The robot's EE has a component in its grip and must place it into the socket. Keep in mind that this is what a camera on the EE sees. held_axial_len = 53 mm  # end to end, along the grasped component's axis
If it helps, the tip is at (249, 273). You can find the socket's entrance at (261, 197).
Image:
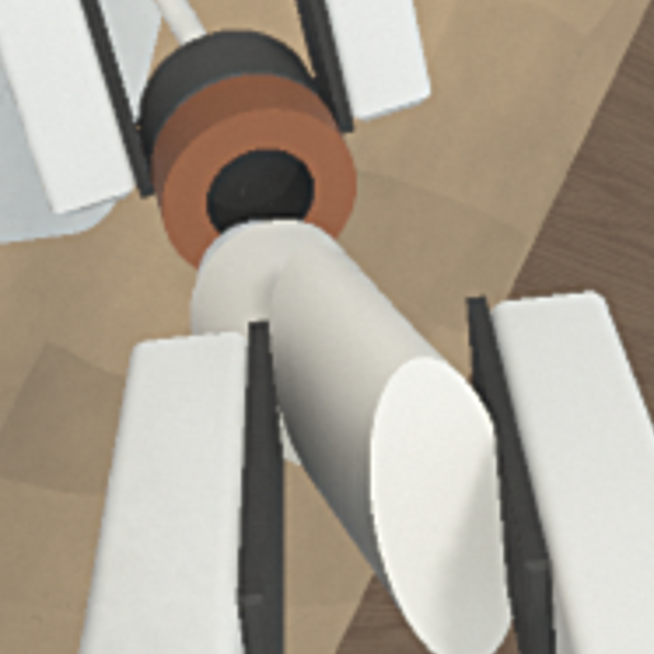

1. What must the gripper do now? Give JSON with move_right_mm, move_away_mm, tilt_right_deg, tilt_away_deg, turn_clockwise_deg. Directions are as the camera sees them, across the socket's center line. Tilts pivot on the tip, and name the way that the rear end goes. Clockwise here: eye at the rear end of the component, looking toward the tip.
{"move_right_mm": 4.3, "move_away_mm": 5.8, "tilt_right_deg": -10, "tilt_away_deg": 9, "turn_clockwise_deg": 0}
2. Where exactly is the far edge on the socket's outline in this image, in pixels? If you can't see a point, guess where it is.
(276, 239)
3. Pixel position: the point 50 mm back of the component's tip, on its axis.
(430, 495)
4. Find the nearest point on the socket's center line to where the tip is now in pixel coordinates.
(300, 298)
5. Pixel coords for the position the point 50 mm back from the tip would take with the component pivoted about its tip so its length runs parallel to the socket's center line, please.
(364, 605)
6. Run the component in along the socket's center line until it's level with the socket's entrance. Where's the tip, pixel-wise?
(214, 173)
